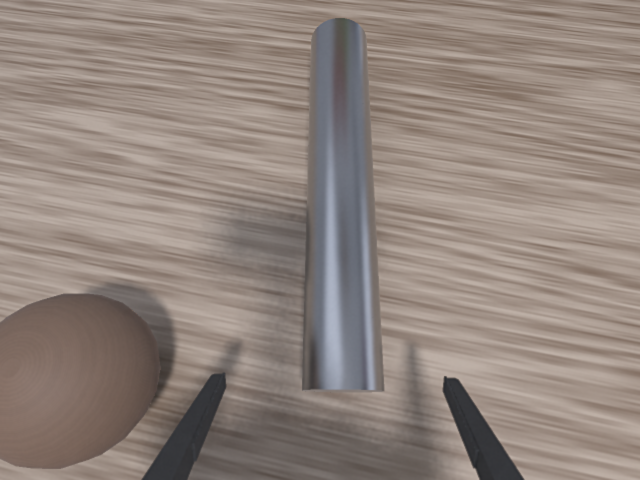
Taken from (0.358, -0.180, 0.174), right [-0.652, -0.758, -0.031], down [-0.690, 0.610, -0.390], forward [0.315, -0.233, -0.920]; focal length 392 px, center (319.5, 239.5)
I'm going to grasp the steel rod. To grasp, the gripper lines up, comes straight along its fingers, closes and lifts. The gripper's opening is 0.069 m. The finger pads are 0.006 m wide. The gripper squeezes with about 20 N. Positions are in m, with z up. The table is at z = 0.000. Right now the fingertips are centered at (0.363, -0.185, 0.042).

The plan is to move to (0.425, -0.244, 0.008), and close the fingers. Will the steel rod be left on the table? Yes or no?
No

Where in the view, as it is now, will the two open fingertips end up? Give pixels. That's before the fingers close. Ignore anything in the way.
(268, 197) and (411, 197)

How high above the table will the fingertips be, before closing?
0.008 m

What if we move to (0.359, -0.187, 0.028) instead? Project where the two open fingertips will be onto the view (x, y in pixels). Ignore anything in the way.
(247, 388) and (446, 392)
